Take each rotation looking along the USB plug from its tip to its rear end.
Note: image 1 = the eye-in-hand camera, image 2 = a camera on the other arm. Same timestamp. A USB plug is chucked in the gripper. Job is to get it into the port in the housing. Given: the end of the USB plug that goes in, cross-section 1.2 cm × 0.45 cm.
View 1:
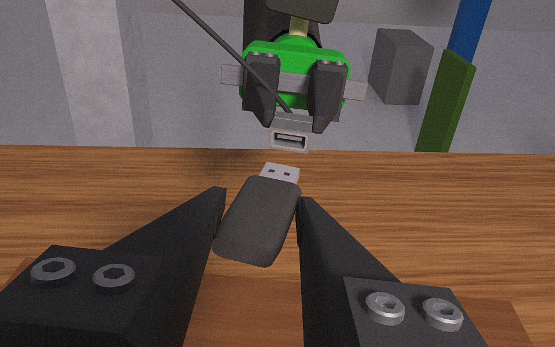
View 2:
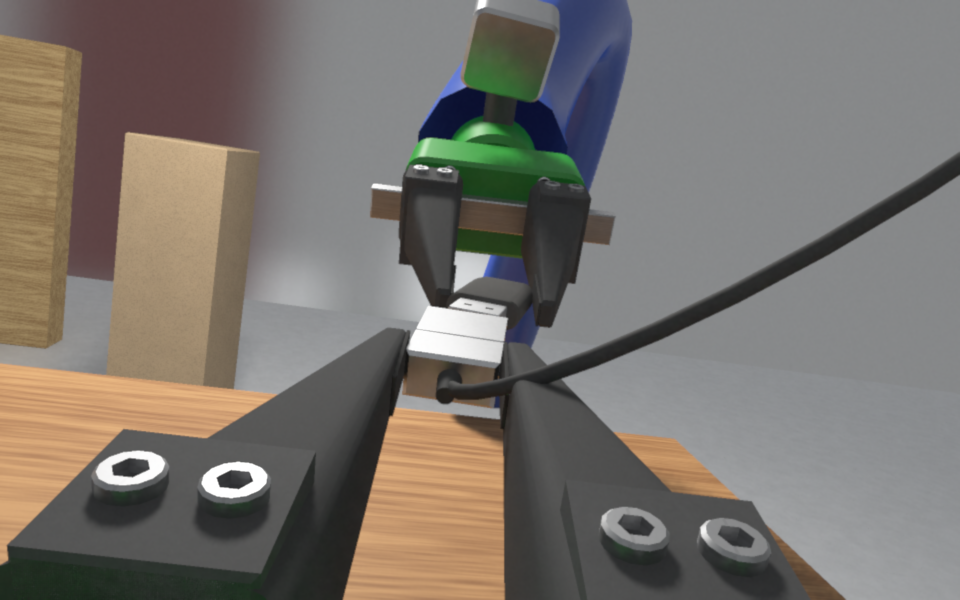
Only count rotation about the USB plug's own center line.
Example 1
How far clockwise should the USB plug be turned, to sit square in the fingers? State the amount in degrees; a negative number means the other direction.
-2
